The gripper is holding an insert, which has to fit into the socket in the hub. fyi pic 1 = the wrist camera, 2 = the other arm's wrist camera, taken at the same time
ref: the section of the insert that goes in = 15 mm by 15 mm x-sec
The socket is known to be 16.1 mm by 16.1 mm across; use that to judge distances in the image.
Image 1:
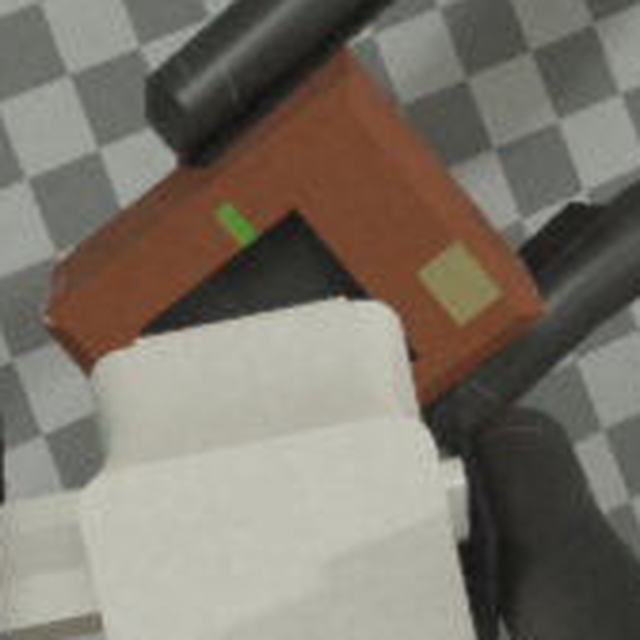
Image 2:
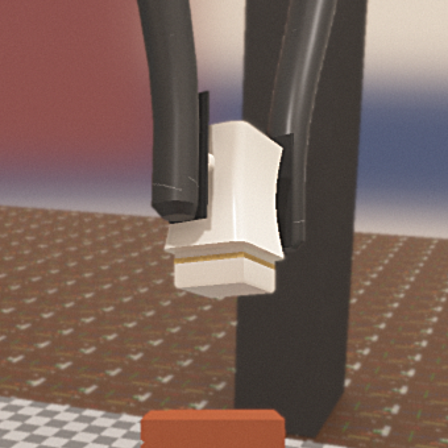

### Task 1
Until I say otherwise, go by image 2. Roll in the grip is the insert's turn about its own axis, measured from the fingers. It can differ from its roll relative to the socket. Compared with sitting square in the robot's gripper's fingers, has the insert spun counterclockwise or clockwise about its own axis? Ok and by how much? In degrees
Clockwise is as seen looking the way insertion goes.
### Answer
10 deg counterclockwise

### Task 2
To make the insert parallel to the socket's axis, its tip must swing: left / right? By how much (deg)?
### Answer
0 deg

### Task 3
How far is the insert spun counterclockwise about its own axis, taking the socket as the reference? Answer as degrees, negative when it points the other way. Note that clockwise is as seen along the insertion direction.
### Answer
-27

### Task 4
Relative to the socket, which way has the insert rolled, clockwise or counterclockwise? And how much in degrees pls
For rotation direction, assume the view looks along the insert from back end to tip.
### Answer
27 deg clockwise

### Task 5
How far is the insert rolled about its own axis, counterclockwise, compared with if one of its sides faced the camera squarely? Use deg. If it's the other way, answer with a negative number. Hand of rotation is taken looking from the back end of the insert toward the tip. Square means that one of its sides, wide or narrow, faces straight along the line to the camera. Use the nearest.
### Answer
-26

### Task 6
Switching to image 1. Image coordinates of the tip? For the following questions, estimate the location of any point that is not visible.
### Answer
(261, 414)

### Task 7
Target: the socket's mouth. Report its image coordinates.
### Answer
(279, 343)

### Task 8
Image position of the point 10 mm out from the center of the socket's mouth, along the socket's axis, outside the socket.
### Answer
(284, 383)

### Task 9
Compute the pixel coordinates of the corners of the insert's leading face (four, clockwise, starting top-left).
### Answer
(142, 340), (340, 299), (379, 487), (184, 527)

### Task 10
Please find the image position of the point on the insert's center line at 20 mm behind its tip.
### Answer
(272, 518)

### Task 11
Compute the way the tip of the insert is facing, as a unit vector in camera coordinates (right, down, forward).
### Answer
[-0.02, -0.19, 0.98]

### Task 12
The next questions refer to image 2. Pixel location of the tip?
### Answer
(225, 290)

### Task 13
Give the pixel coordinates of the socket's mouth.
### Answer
(208, 412)

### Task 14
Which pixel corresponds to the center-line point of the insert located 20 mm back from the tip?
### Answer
(225, 193)

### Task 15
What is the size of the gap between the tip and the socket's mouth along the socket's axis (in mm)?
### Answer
24.3

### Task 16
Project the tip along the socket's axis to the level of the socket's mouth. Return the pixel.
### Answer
(225, 412)

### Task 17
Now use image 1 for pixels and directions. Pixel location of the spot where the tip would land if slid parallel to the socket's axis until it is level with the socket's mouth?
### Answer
(251, 313)
